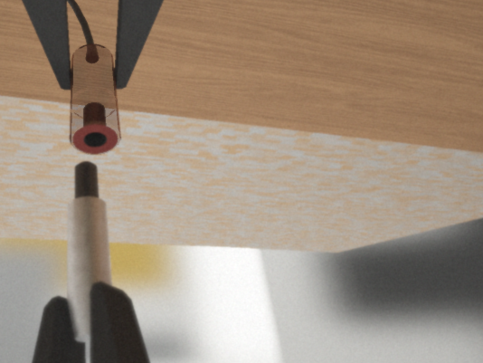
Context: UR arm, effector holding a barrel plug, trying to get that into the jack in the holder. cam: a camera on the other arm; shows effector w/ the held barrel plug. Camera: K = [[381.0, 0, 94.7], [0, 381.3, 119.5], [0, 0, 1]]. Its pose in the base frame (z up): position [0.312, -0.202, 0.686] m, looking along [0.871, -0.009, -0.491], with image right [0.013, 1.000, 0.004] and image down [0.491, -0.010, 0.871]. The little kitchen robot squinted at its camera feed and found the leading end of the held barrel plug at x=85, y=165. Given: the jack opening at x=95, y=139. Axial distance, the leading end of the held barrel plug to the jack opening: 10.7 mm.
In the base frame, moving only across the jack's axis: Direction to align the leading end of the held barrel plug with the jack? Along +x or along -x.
+x
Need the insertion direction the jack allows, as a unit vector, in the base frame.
[0.24, -0.03, -0.97]
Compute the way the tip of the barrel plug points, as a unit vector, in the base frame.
[0.22, -0.04, -0.97]
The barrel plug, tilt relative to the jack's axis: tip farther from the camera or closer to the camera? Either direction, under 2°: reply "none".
none
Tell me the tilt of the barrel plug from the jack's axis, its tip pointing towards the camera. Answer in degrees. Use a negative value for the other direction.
1.0
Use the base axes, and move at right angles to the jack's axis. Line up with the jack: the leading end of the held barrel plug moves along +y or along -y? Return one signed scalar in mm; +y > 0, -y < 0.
2.5
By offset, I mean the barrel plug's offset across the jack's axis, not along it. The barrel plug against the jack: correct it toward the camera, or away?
away
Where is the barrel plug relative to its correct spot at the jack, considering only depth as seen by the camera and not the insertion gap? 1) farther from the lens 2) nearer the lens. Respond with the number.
2
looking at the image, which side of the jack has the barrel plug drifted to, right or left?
left
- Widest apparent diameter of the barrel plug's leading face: 16 px
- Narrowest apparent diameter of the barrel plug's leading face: 9 px
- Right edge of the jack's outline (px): x=107, y=139
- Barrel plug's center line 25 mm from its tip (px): x=89, y=270
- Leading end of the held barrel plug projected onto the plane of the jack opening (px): x=85, y=132
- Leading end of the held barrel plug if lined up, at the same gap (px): x=96, y=172
